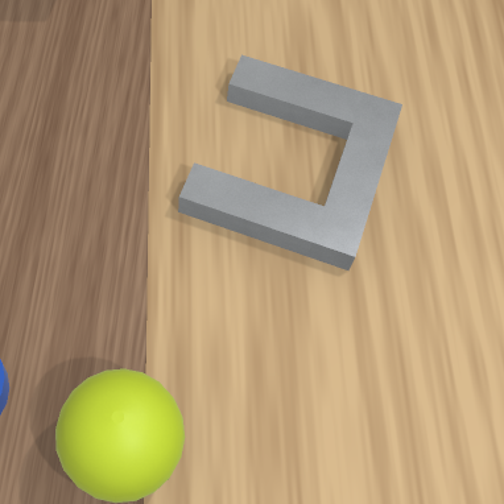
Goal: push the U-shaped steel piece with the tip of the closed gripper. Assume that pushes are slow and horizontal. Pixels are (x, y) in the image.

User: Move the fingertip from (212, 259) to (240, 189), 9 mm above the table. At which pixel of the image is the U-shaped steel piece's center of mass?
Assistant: (307, 162)

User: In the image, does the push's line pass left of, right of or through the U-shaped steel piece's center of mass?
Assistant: Left of it

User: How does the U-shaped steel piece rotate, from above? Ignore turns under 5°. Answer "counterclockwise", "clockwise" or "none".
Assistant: clockwise
